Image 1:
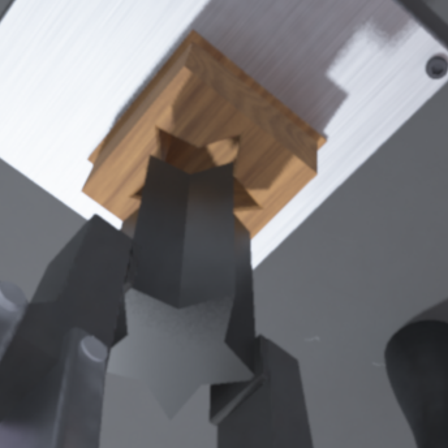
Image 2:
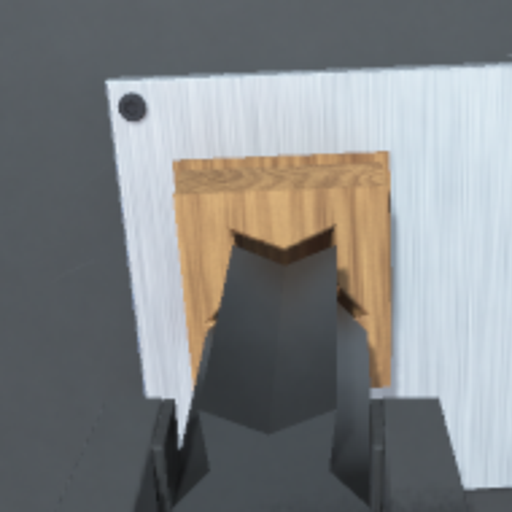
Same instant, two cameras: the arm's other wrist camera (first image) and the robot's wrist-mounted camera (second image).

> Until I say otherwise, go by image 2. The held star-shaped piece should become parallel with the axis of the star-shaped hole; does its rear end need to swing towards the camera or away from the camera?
towards
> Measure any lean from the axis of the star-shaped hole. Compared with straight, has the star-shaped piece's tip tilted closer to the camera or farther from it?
Closer to the camera.
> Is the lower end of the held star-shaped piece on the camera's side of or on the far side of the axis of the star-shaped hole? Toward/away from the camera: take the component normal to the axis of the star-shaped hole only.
camera's side
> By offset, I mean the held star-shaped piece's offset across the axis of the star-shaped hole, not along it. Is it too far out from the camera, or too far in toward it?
Too far in toward the camera, 2 mm.
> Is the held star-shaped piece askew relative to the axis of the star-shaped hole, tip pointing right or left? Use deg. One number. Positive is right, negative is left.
2
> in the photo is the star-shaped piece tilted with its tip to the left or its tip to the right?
right
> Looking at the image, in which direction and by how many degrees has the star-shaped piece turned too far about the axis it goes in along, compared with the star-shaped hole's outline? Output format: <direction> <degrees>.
clockwise 2
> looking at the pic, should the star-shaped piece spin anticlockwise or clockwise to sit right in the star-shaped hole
anticlockwise
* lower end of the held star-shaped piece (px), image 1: (187, 208)
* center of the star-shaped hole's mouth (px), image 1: (196, 183)
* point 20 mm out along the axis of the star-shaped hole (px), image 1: (188, 219)
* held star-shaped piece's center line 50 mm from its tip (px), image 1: (178, 315)
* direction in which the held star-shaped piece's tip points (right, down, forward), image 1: [-0.01, -0.50, 0.86]
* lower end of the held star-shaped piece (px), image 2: (286, 309)
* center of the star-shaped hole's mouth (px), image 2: (287, 295)
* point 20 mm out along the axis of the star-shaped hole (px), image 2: (286, 331)
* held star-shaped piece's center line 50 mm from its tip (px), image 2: (274, 441)
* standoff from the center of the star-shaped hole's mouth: 12 mm
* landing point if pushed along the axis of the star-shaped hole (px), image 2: (286, 288)
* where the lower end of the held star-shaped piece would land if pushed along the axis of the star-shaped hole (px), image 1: (193, 187)
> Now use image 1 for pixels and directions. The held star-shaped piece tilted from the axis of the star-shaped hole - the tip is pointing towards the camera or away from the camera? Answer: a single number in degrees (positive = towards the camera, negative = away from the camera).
-3
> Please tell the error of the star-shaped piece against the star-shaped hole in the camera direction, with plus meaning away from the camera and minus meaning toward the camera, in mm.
+2 mm
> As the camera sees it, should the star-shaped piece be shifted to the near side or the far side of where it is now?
the near side
